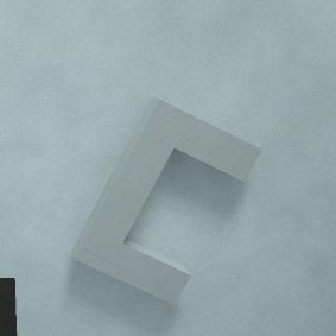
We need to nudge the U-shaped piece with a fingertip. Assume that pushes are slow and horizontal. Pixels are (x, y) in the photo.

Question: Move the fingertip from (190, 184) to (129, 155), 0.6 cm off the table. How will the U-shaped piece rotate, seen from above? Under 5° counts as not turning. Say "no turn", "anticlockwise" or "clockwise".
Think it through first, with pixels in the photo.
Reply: In the photo, it goes mostly left.
The center of mass is at (152, 196).
The push's line passes above the center of mass.
Pushing left, above the center of mass, turns it counterclockwise.
Answer: anticlockwise
